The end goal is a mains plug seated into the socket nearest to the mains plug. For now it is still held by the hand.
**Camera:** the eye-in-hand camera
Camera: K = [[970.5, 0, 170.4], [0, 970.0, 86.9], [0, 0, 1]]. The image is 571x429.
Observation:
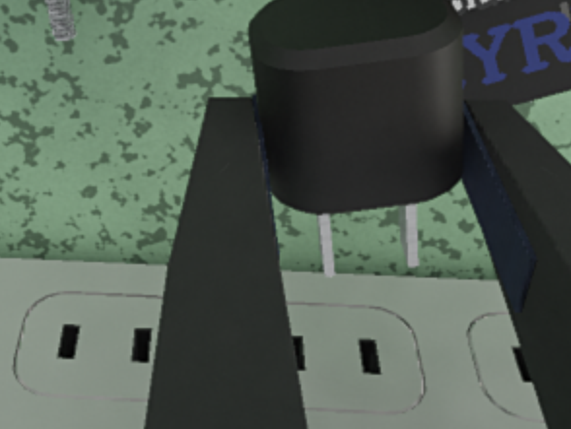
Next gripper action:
Tilt the mains plug's rear end 10 degrees right, pivoting on its tip. Twist it 3 degrees clockwise, as seen from its rear end. Move the mains plug 3 mm left and 2 mm away from the camera. Then guide it straight in.
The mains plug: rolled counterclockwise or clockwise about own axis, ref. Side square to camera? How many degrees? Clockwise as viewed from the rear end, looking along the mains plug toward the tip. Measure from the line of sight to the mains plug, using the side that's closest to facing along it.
7 degrees counterclockwise
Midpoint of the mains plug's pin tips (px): (368, 259)
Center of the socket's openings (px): (332, 354)
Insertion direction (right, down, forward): [-0.01, 0.85, 0.53]
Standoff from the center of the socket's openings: 24 mm
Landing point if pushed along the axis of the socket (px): (350, 367)
